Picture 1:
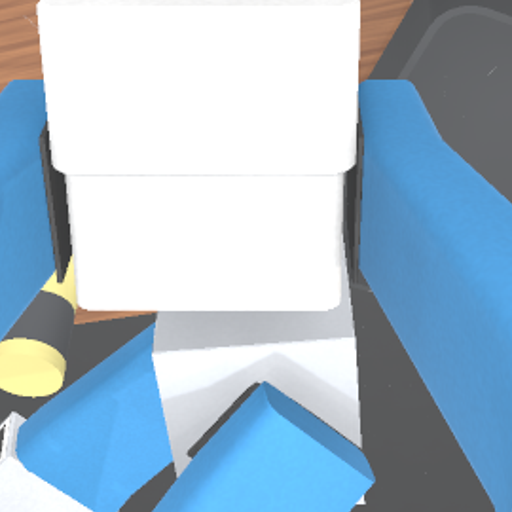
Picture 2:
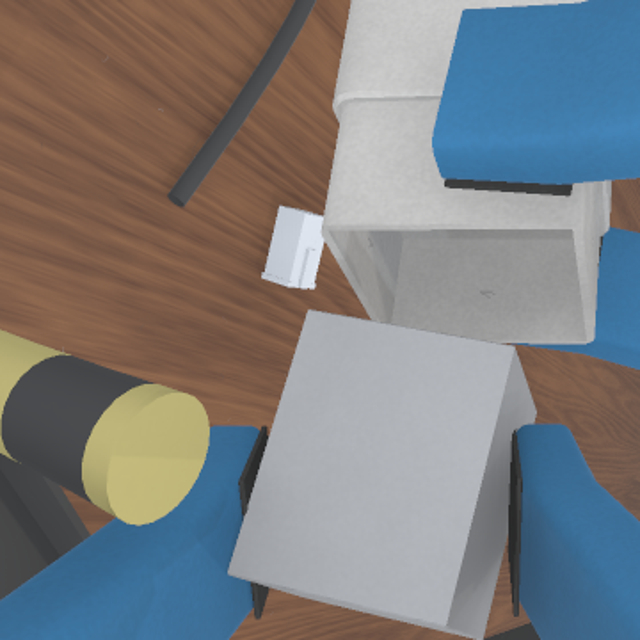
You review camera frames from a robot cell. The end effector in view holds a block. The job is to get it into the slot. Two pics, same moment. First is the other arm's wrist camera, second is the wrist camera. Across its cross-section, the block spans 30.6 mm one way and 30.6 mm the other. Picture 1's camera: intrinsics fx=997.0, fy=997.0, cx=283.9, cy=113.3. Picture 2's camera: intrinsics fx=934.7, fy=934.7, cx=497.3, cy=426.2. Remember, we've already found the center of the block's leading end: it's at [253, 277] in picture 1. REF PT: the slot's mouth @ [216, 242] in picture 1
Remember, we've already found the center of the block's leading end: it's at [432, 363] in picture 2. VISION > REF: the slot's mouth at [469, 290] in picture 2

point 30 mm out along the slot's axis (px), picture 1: [220, 402]
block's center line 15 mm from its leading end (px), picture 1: [261, 344]
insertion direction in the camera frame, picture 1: [0.00, -0.92, -0.38]
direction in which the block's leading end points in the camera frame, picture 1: [-0.08, -0.85, -0.52]
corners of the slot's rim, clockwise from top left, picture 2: [327, 230], [572, 229], [586, 341], [389, 338]
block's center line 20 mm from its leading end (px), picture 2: [398, 486]
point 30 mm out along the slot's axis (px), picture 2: [448, 478]
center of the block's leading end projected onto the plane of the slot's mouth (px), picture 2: [438, 307]
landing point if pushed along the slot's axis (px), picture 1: [252, 224]
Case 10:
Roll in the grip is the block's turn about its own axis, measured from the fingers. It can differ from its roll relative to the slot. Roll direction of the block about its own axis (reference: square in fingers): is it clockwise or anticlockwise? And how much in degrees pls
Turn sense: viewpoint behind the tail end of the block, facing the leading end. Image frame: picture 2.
anticlockwise, 10 degrees
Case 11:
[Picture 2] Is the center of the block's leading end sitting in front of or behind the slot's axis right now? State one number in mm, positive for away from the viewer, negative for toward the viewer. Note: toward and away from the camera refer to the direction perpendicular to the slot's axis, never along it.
7
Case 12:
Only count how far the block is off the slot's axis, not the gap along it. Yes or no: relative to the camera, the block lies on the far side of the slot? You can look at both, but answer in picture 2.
Yes
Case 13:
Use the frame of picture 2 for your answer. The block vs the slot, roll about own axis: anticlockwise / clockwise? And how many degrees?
clockwise, 1 degree
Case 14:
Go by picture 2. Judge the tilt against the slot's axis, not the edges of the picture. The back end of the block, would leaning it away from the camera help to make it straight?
No
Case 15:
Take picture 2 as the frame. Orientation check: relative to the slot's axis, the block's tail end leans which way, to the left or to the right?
left
